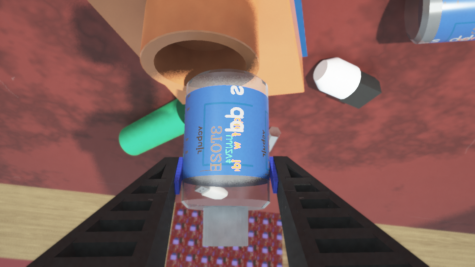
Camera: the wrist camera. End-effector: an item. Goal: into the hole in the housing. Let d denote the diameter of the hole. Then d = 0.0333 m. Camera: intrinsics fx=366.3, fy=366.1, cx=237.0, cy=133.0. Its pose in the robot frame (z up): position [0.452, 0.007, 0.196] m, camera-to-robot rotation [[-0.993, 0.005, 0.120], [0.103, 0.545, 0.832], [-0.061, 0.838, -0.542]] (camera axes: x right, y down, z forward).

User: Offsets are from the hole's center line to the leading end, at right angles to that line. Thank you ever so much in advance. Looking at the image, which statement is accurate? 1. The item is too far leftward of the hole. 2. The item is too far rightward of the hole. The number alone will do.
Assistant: 2
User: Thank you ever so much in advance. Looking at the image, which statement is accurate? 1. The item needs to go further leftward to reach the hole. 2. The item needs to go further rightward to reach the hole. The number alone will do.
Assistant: 1
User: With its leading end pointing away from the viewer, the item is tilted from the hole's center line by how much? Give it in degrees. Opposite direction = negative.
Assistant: -4.9
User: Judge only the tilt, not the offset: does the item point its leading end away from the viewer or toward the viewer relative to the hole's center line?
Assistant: toward
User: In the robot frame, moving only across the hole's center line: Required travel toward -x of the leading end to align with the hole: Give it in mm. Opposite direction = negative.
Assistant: -9.1
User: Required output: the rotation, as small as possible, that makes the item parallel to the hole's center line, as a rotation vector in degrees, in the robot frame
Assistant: [5, 0, 0]
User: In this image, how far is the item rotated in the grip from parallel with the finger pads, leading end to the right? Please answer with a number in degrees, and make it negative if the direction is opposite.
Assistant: 1.0
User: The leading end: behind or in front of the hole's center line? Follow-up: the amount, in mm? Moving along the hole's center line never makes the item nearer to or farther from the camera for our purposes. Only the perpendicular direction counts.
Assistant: behind, 3.6 mm
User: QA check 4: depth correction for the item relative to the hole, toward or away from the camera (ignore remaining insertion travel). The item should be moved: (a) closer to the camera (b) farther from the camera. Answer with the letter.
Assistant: a
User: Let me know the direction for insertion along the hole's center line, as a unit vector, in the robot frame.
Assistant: [0.03, -0.22, -0.97]
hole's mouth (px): [200, 66]
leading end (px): [227, 83]
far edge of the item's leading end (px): [225, 96]
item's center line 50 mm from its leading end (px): [225, 223]
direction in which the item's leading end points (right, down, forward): [0.00, -0.96, 0.26]
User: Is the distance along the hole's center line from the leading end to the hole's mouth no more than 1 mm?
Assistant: no
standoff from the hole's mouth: 4.6 mm
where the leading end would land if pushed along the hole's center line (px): [227, 73]
